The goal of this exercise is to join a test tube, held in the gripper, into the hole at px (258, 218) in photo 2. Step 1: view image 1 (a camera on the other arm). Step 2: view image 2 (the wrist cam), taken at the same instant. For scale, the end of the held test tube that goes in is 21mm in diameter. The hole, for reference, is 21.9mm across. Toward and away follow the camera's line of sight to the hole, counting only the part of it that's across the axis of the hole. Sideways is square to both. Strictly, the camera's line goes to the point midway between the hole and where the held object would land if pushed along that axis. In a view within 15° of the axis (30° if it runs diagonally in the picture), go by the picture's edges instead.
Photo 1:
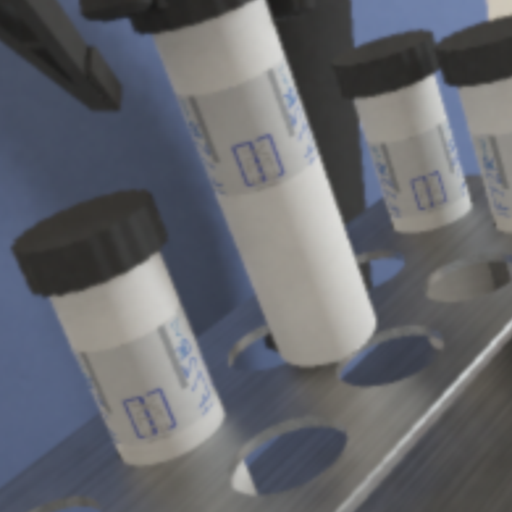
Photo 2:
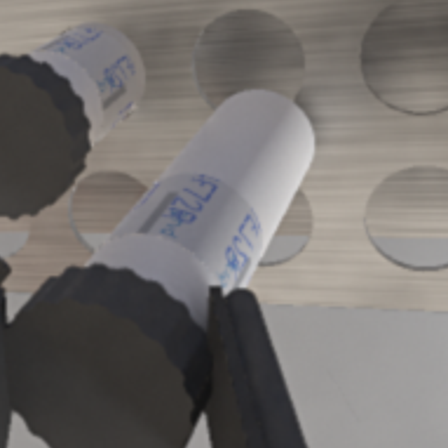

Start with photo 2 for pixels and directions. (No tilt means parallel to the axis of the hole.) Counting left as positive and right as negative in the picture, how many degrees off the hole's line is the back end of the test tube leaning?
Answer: 2°
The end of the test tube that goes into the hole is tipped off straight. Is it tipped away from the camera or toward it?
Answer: toward
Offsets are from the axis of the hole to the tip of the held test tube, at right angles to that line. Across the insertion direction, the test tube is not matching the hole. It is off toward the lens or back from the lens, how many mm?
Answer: Toward the lens, 16.2 mm.
